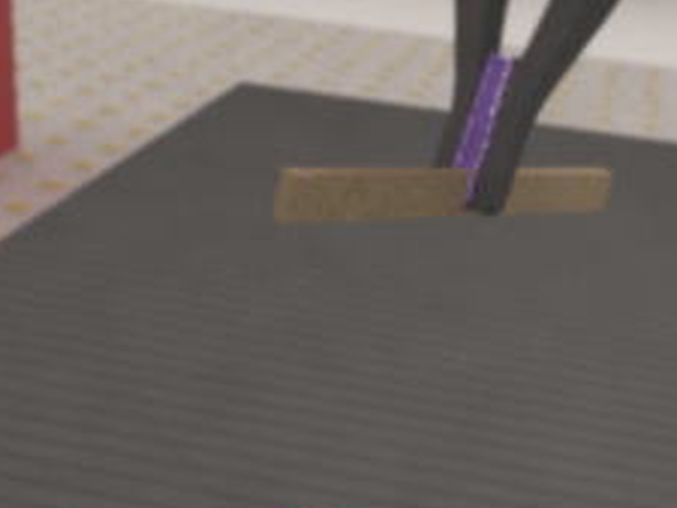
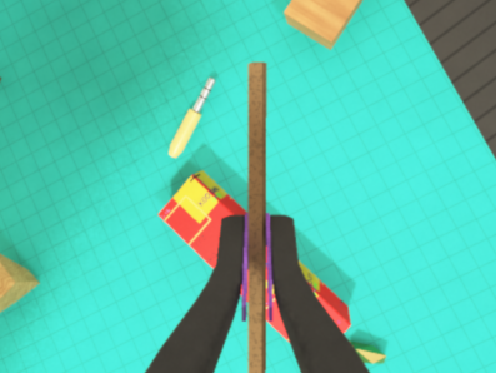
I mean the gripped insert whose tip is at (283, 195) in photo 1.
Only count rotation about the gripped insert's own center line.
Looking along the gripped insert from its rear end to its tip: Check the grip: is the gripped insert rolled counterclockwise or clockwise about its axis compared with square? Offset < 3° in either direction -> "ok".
counterclockwise
